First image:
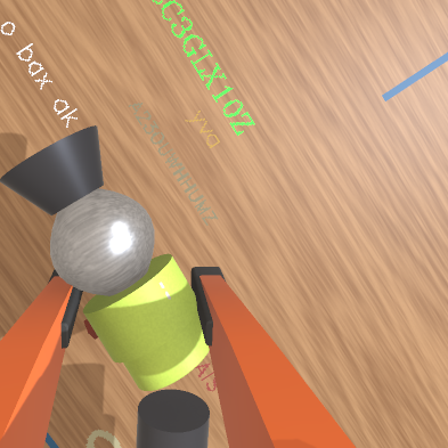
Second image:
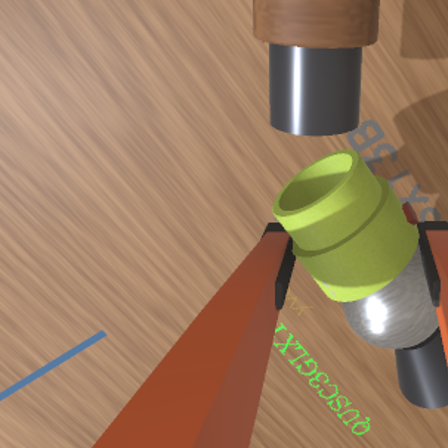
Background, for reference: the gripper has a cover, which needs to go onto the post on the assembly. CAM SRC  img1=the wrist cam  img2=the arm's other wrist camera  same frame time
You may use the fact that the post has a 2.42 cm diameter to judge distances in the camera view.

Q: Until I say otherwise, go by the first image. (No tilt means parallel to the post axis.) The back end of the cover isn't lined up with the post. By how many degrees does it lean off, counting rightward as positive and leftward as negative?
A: -34°
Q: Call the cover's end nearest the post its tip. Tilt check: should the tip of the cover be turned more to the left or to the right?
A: left
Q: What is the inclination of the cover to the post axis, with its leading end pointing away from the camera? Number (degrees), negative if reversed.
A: -1
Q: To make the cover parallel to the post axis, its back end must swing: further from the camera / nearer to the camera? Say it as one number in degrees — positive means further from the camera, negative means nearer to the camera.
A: -1
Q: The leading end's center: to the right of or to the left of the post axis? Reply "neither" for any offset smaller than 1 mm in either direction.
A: neither
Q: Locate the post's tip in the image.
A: [173, 409]
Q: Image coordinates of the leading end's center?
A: [175, 360]
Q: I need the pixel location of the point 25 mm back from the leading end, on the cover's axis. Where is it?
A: [136, 296]
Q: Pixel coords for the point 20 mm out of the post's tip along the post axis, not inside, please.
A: [176, 352]
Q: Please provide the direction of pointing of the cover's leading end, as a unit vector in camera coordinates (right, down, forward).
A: [0.51, 0.86, 0.05]
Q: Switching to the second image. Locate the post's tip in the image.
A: [315, 121]
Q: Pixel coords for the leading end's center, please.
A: [315, 180]
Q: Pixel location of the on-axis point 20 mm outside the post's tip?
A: [313, 188]
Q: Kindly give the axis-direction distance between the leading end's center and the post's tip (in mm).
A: 17.4 mm
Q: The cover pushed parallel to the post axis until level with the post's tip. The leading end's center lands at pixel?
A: [316, 122]
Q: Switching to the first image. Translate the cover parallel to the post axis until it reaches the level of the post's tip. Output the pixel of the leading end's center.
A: [172, 409]
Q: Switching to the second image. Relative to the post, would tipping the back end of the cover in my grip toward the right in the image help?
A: No
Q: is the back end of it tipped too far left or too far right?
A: right
